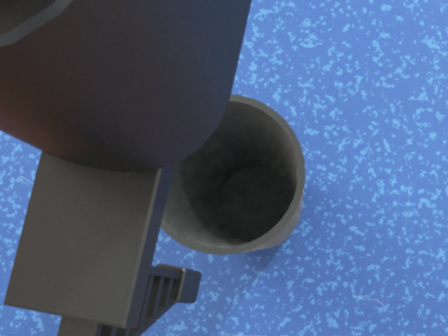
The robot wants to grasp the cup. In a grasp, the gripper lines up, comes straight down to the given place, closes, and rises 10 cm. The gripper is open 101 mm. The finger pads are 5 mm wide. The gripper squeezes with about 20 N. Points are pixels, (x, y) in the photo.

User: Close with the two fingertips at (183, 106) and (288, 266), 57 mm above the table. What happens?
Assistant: It's held firmly, and lifts cleanly.
